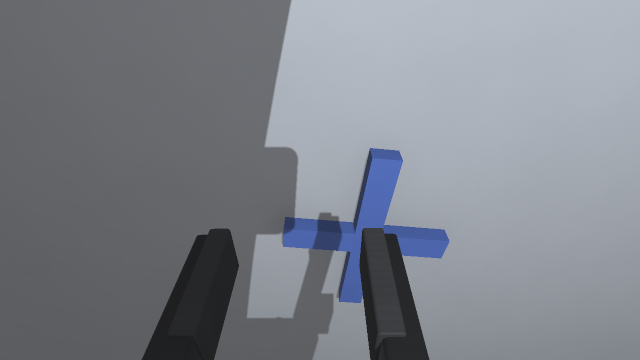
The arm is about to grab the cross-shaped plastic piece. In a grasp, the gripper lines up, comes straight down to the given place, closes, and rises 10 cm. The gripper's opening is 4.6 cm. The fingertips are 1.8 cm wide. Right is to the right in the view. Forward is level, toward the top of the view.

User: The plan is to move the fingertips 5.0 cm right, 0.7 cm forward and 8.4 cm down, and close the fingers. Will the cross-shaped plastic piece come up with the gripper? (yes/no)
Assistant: no

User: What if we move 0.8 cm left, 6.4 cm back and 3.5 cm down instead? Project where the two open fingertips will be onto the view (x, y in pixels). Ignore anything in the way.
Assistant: [252, 279] and [332, 279]

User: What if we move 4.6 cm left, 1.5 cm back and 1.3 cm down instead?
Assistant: [139, 249] and [246, 248]

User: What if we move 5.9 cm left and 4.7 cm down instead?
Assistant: [135, 174] and [229, 174]
